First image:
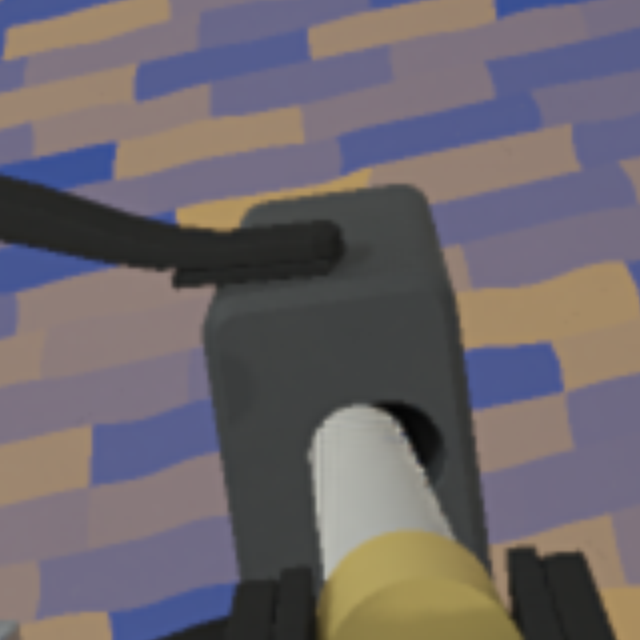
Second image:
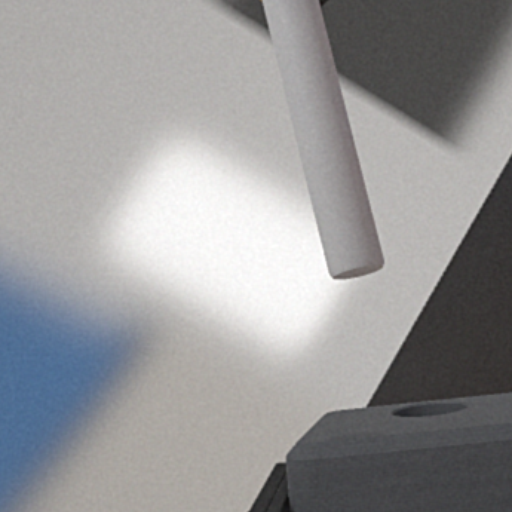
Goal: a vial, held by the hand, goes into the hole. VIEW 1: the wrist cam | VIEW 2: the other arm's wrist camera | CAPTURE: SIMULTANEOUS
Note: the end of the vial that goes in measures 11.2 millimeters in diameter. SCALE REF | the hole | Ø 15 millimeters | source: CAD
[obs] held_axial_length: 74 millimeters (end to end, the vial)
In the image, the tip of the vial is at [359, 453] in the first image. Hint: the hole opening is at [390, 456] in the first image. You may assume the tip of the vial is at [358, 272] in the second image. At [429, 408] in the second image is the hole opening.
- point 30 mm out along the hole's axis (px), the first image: [397, 550]
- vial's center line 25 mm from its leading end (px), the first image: [374, 504]
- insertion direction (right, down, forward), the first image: [-0.01, -0.14, 0.99]
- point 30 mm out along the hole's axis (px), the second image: [415, 259]
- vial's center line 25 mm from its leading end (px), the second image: [328, 153]
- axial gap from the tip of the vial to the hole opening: 28 mm
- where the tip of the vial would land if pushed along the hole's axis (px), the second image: [371, 417]
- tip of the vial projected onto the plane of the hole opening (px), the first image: [358, 378]
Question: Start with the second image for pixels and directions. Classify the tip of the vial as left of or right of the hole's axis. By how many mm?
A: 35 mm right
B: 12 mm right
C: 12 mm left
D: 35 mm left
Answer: C
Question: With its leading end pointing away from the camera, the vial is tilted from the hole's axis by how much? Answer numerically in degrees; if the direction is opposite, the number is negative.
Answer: -5
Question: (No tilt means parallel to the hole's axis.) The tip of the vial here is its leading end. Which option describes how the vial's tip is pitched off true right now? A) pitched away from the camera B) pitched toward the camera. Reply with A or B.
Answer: B
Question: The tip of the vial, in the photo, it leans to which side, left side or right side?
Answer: right
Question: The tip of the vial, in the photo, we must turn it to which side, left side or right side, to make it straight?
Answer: left
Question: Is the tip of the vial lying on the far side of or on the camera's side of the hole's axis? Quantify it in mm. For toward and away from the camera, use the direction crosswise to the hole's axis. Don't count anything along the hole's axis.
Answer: 2 mm to the camera's side
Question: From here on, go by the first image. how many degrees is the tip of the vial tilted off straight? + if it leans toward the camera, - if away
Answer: -9°
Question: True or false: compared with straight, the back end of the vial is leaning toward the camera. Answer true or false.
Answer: true
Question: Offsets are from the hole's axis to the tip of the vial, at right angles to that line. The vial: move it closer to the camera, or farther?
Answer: Farther
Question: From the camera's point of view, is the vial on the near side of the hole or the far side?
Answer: The near side.
